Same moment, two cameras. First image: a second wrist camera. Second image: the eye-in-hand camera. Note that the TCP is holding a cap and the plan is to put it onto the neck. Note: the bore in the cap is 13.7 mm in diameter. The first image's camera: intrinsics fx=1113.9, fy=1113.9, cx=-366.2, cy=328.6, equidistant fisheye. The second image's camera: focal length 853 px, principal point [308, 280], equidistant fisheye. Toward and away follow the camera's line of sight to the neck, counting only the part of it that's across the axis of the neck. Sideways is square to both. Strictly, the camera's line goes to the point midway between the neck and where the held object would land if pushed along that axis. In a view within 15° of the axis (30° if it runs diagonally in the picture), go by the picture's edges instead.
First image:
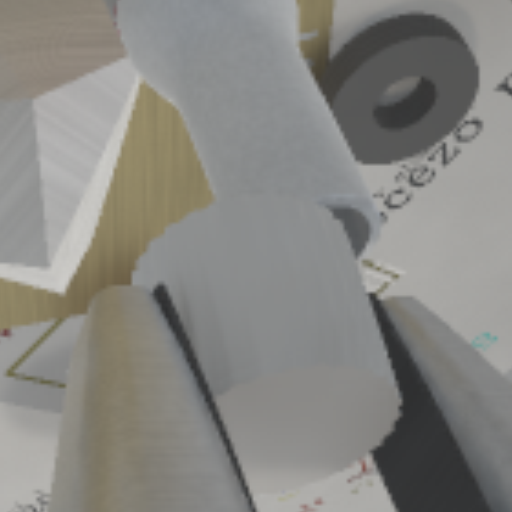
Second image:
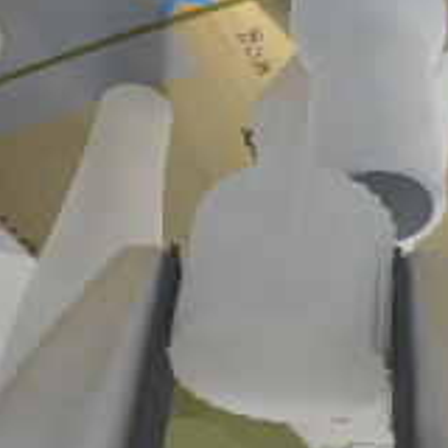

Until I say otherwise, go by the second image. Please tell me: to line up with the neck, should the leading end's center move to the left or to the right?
right

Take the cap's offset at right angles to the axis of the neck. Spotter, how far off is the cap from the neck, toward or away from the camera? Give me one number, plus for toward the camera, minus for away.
-0.8 mm

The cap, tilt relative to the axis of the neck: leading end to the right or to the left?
right

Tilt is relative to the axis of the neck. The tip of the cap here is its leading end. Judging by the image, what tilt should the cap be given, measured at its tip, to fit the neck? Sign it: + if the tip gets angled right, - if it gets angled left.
-4°

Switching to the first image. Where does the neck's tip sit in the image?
[313, 248]

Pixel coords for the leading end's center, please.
[240, 271]

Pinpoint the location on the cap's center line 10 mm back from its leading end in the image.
[268, 375]

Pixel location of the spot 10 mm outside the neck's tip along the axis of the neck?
[351, 348]

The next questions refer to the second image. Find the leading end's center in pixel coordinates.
[295, 231]

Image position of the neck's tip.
[376, 209]

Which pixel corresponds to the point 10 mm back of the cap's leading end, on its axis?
[283, 319]

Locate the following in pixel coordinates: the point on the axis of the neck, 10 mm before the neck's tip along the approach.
[379, 296]

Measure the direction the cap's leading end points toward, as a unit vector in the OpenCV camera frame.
[0.09, -0.81, 0.58]

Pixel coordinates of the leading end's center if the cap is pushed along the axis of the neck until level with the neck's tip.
[295, 215]

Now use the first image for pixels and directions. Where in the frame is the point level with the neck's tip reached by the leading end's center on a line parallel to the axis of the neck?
[233, 252]

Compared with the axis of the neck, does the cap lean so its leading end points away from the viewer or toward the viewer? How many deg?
away, 3 deg

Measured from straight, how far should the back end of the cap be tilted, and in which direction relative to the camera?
3°, away from the camera
